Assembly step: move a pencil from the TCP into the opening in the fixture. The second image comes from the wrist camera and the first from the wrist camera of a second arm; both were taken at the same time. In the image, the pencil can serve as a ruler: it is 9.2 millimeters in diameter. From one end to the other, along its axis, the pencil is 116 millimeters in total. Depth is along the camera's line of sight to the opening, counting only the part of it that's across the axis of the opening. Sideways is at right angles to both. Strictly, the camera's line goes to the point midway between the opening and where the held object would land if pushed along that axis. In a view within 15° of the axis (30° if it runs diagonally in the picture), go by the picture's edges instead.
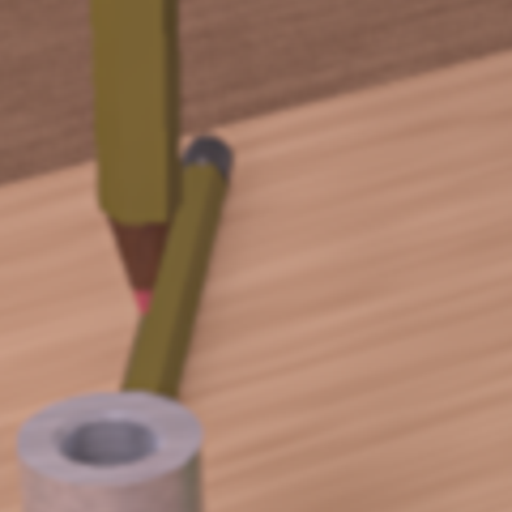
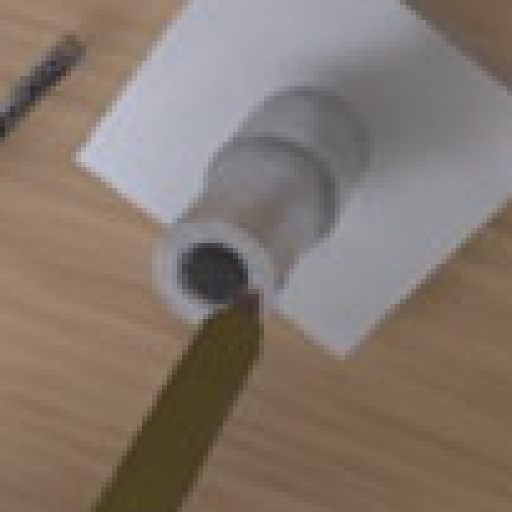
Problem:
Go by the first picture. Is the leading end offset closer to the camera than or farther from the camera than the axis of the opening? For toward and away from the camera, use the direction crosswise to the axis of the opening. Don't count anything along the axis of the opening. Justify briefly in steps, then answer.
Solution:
The first picture: leading end at (143, 312), opening at (109, 437)
The second picture: leading end at (258, 289), opening at (213, 276)
Let g be the gap along the axis, d the offset away from the first picture's camera, and s the offset to the right in the first picture
s ≈ 4.5 mm
In the first picture it looks 13.2 mm out along the axis: 0.87 g + 0.5 d = 13.2
In the second picture it looks -2.1 mm out along the axis: 0.57 g - 0.81 d + 0.16 s = -2.1
Solving: g = 9.4 mm, d = 10.1 mm
So: farther
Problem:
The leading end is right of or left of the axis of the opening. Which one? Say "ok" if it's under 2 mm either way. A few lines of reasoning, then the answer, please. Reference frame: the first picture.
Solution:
Leading end at (143, 312), opening at (109, 437)
Gap along the axis ≈ 9.5 mm
Pushed straight in, it lands at (147, 389)
Its miss has a component of 41.2 px right
Scale that way ≈ 9.22 px/mm
Offset = 41.2 / 9.22 = 4.5 mm
So: right
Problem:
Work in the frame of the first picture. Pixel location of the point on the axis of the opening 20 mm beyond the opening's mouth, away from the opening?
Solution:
(98, 269)
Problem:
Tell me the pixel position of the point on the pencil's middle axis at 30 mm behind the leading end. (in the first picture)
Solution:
(136, 52)
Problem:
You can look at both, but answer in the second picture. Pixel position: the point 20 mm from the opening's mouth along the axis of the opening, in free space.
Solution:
(168, 342)
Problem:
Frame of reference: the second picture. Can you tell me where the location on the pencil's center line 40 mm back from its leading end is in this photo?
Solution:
(168, 453)
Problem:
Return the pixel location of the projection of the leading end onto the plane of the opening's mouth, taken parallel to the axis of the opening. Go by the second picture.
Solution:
(277, 259)
